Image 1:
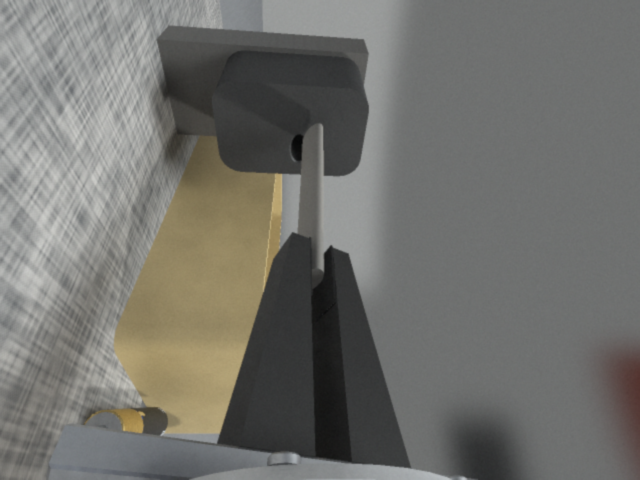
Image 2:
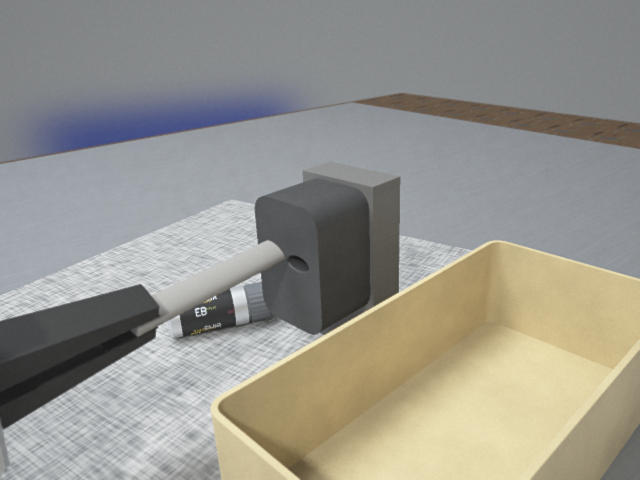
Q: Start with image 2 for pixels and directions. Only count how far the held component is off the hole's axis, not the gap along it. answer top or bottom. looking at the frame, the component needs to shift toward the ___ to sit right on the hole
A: bottom

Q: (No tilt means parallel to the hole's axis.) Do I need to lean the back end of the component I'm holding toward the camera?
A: No.

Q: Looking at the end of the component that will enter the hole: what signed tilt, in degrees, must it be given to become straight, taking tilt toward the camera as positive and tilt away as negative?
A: 2°

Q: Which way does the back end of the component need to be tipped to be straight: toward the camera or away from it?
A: The back end needs to be tipped away from the camera.

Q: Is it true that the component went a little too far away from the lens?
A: Yes

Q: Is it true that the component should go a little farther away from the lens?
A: No

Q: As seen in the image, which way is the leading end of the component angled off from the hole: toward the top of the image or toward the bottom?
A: top

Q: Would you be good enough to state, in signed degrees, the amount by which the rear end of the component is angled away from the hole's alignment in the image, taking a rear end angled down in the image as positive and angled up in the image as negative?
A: +3°

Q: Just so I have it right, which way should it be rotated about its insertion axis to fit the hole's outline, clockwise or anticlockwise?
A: Anticlockwise

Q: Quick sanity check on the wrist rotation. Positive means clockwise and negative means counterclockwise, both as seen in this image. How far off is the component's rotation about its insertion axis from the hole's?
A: 26°
